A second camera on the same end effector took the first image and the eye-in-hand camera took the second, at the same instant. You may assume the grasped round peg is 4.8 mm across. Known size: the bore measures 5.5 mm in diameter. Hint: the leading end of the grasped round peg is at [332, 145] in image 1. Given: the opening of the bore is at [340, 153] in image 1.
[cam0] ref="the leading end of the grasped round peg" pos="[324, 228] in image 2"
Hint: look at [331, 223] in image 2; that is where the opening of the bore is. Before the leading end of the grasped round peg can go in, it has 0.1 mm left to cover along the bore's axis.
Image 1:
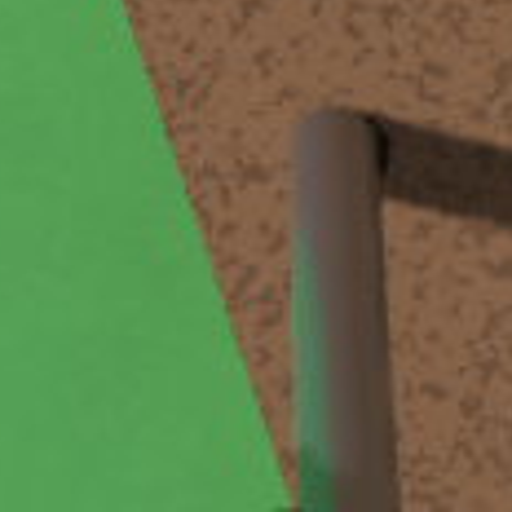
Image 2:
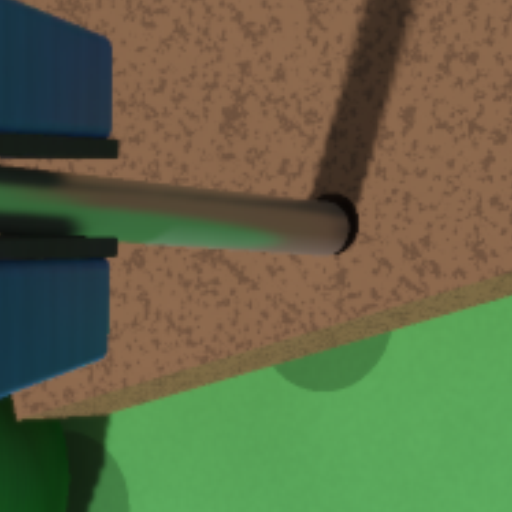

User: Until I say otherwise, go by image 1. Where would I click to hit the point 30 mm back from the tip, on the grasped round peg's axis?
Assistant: [347, 470]

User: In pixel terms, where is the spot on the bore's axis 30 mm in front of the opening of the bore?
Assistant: [356, 479]

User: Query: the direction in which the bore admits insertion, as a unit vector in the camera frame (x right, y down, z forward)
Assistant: [-0.08, -0.30, 0.95]

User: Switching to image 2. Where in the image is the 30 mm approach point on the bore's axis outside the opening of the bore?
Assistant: [141, 206]

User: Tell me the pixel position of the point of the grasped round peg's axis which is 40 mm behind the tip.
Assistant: [55, 204]

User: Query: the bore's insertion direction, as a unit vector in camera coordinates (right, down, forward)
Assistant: [0.47, 0.06, 0.88]

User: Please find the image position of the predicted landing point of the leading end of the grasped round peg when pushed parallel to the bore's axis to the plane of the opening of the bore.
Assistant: [325, 228]

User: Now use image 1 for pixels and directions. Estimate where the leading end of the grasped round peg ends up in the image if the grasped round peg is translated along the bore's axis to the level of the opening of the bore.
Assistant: [332, 144]

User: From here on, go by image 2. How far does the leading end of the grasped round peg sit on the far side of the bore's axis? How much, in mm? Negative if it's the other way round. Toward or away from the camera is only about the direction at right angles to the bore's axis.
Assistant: 0.5

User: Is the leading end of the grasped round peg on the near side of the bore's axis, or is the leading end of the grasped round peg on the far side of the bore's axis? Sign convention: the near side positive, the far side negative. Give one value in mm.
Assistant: -0.5

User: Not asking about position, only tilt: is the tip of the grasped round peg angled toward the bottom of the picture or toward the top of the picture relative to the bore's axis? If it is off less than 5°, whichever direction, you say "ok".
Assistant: ok
